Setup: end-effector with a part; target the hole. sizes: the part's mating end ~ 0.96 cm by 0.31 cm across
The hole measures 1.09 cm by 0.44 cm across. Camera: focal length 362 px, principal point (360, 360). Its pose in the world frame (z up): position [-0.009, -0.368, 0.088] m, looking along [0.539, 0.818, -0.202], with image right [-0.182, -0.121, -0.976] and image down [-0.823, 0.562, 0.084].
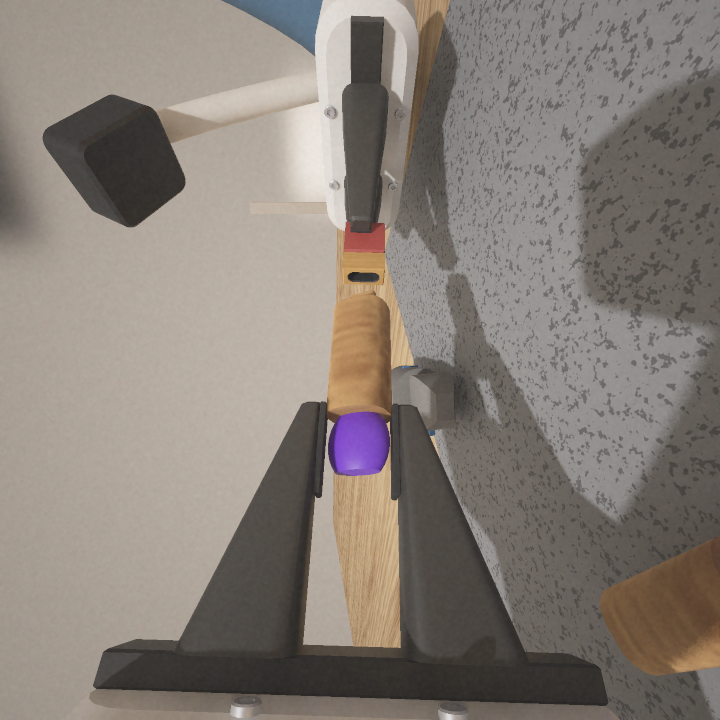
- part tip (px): (362, 295)
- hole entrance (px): (363, 277)
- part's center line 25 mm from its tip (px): (360, 358)
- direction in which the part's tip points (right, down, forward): [0.03, -0.86, 0.51]
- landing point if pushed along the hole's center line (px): (363, 273)
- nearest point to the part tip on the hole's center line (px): (362, 299)
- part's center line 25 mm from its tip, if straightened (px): (360, 358)
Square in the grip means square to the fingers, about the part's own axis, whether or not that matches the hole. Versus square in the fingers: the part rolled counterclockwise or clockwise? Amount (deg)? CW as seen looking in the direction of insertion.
25° counterclockwise
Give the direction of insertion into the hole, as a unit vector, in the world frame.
[0.98, -0.08, -0.20]
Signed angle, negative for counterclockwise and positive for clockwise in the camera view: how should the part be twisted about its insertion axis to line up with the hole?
25°
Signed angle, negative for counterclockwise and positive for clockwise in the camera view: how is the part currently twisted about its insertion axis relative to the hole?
-25°
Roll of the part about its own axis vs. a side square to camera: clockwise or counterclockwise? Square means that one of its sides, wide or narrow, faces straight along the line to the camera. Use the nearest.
counterclockwise
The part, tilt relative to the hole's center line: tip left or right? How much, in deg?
0°
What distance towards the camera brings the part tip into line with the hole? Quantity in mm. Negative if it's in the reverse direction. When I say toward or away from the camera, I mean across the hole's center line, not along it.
-2.1
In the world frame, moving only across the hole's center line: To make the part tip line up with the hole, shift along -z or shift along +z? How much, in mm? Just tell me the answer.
0.3 mm -z
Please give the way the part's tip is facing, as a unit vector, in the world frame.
[0.98, -0.07, -0.20]
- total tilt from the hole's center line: 1°
